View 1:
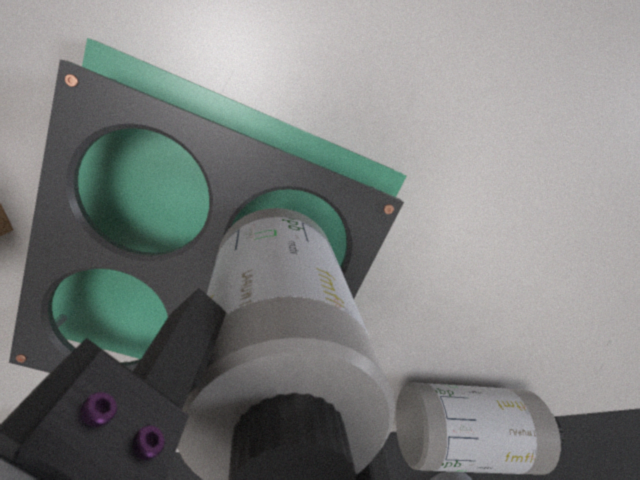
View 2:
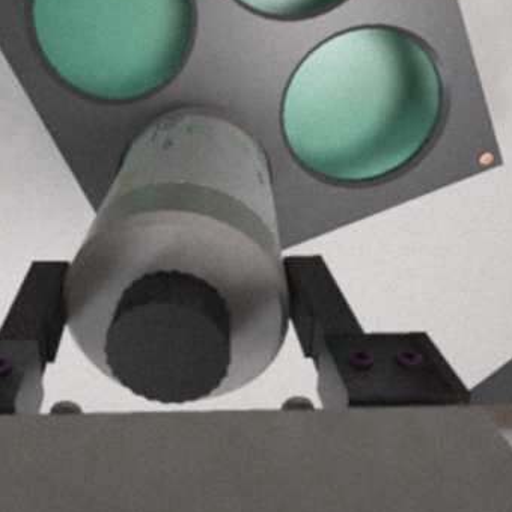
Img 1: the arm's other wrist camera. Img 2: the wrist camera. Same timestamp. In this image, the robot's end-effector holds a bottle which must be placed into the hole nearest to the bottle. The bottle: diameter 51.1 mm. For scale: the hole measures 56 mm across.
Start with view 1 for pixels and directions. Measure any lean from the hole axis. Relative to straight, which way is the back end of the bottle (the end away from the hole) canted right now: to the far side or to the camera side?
Far side

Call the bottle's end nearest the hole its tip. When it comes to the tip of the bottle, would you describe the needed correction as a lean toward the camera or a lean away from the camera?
Away

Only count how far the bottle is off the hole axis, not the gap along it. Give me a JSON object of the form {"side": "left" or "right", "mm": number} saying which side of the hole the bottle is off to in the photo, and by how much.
{"side": "left", "mm": 5.7}

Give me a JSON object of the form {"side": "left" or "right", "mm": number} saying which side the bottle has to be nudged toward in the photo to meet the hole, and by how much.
{"side": "right", "mm": 5.7}

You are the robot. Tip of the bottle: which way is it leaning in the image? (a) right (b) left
b

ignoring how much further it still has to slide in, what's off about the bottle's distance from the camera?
it's too far

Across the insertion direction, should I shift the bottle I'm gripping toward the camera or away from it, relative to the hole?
I should shift it toward the camera.

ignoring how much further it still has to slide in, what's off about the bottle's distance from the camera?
it's too far
